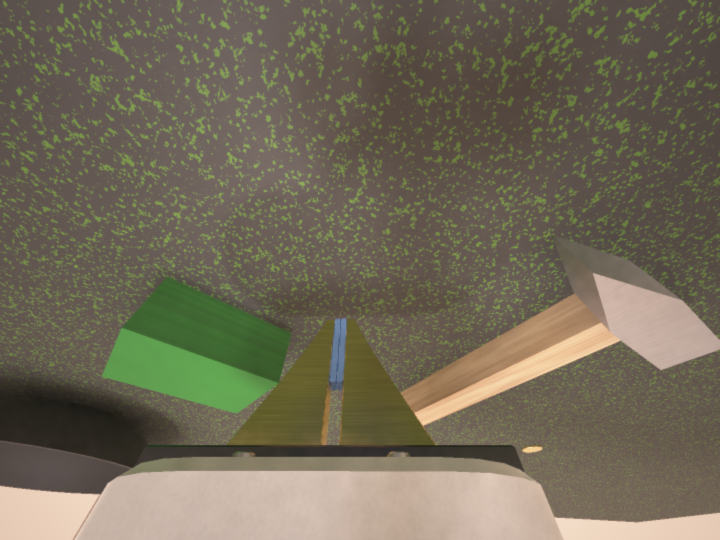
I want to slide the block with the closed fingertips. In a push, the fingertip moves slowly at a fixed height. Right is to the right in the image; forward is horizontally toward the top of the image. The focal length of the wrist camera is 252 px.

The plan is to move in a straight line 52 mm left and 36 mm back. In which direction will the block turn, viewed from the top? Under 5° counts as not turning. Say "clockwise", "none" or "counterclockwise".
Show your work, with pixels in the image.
The push goes from [341, 323] to [246, 366].
In the image, it goes mostly left.
The center of mass is at [206, 352]. Projected to the push's height, it's at [203, 357].
The push's line passes below the center of mass.
Pushing left, below the center of mass, turns it clockwise.
Answer: clockwise

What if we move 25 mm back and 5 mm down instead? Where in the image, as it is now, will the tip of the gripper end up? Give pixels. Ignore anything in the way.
[345, 345]

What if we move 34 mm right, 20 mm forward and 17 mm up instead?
[438, 326]

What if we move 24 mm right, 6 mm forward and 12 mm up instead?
[402, 338]
